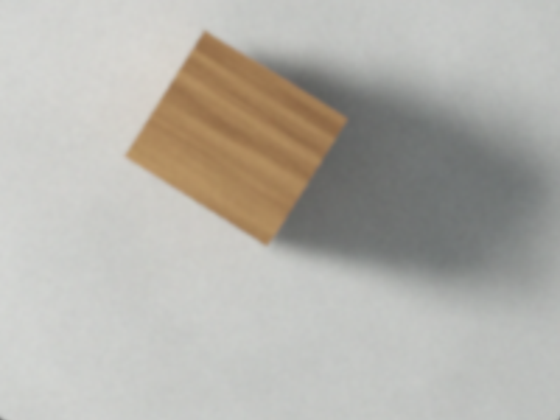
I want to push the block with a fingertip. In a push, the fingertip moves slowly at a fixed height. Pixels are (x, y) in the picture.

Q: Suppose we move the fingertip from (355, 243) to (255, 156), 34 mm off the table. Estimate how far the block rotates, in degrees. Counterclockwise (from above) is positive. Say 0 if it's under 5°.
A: 0
